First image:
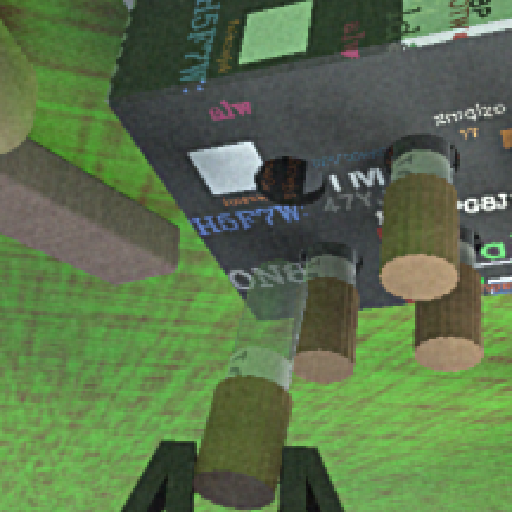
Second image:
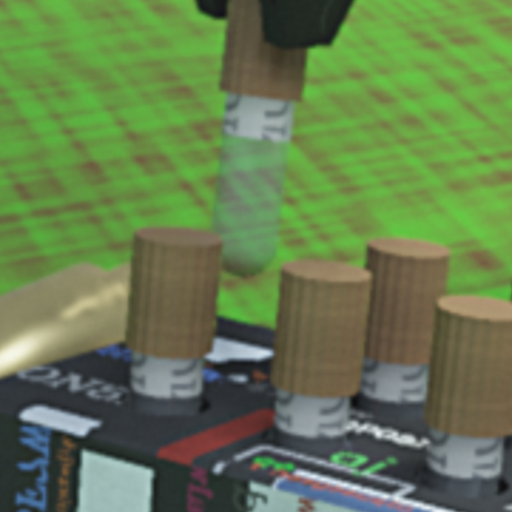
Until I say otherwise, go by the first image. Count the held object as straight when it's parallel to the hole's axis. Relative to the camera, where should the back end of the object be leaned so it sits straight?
Away from the camera
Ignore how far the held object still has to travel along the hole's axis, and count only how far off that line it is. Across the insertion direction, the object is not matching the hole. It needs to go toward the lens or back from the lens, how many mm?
Toward the lens, 3.7 mm.
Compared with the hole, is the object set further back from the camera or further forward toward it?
Further back
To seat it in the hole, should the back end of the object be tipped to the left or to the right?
right
